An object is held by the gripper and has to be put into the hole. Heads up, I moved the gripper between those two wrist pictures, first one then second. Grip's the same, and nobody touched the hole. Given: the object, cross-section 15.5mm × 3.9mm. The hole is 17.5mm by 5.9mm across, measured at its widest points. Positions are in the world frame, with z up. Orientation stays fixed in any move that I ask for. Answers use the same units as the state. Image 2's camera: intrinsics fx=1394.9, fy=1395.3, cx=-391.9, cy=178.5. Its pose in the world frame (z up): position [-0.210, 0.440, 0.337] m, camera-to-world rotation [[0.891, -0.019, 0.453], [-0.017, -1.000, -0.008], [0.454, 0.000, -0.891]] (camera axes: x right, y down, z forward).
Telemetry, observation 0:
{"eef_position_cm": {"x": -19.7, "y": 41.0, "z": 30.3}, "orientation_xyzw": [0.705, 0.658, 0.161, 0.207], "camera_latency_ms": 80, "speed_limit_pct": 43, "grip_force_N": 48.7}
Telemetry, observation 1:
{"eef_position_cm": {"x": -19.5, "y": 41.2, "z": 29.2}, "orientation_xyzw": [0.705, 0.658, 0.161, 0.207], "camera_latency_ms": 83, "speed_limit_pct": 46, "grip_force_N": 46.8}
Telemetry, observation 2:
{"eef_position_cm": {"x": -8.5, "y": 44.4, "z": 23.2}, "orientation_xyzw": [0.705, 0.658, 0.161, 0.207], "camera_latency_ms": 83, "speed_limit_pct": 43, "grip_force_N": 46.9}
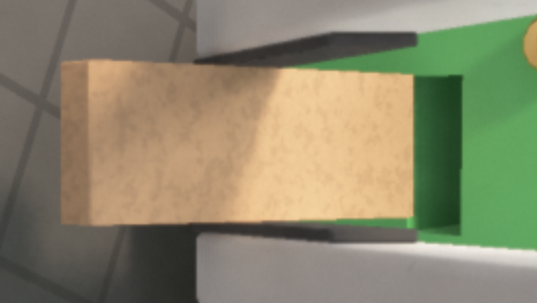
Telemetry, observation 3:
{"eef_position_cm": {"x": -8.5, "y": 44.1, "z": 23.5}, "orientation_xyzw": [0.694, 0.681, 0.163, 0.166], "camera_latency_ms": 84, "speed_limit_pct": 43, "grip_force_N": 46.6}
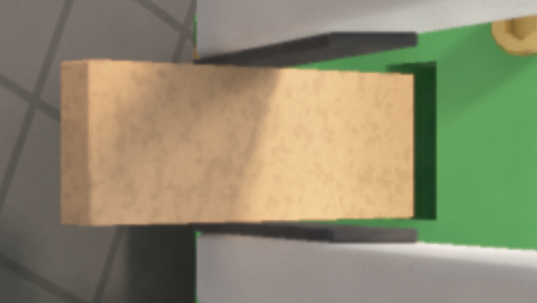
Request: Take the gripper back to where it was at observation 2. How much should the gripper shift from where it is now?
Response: {"x": 0.0, "y": 0.3, "z": -0.3}
